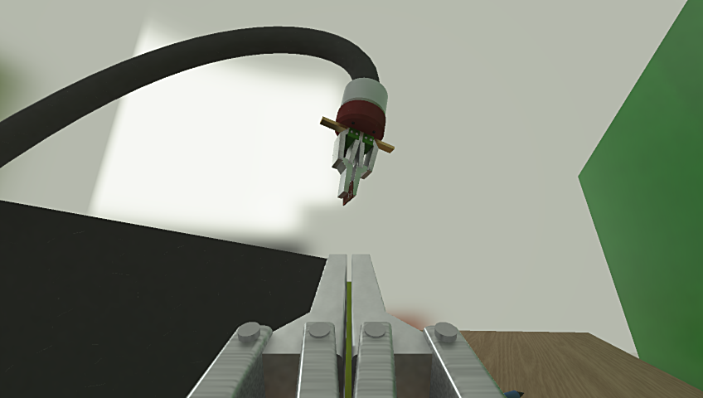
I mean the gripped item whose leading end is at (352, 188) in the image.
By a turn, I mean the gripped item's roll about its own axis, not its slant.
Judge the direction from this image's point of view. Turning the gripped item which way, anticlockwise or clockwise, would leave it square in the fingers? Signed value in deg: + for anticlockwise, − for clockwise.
-9.5

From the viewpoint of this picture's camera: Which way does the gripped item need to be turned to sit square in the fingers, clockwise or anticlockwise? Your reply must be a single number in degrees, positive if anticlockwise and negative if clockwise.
-9.5

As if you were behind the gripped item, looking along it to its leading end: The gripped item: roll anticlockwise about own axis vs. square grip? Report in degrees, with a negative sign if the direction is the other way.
-9.5
